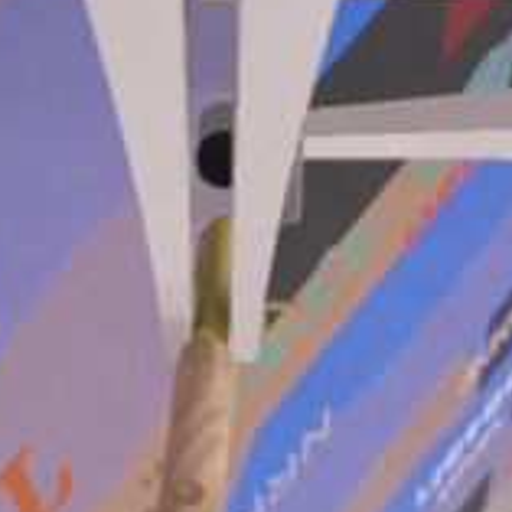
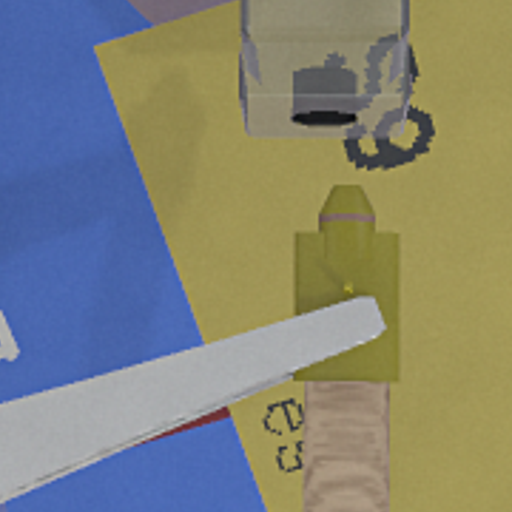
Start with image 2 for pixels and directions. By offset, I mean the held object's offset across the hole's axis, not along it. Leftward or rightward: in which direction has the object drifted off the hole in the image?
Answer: Rightward
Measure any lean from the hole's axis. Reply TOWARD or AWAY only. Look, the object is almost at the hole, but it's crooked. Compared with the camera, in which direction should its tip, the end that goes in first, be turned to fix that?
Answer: AWAY
